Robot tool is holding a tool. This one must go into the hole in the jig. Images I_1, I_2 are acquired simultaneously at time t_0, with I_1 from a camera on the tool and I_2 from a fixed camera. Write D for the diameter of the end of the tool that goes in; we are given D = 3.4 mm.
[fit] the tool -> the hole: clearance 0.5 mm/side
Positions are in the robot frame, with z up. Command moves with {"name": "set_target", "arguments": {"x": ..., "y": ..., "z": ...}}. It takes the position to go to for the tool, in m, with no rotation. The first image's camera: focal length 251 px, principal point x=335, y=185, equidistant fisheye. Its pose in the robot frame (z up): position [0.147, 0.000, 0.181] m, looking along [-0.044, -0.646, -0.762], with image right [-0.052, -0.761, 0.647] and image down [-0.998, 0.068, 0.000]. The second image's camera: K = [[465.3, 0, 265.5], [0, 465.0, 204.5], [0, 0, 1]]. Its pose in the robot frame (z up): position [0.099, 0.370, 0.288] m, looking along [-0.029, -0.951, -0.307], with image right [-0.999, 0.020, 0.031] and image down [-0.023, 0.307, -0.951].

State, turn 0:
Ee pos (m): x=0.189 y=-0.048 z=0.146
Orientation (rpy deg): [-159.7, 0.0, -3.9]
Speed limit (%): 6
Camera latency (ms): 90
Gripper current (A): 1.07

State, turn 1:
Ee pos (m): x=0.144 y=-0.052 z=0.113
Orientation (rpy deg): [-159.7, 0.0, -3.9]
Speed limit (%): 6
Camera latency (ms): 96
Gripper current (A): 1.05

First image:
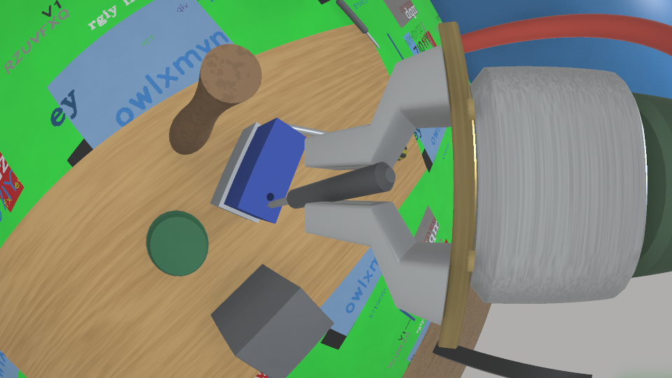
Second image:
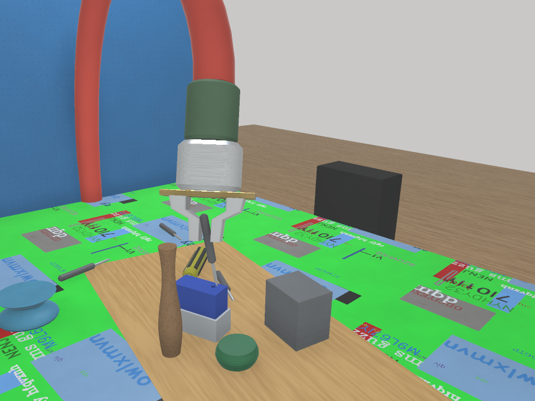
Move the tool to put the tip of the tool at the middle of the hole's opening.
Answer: {"name": "set_target", "arguments": {"x": 0.148, "y": -0.055, "z": 0.111}}

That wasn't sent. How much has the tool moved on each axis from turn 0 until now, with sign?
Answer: x=-0.045 y=-0.004 z=-0.033

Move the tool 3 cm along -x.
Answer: {"name": "set_target", "arguments": {"x": 0.114, "y": -0.052, "z": 0.113}}
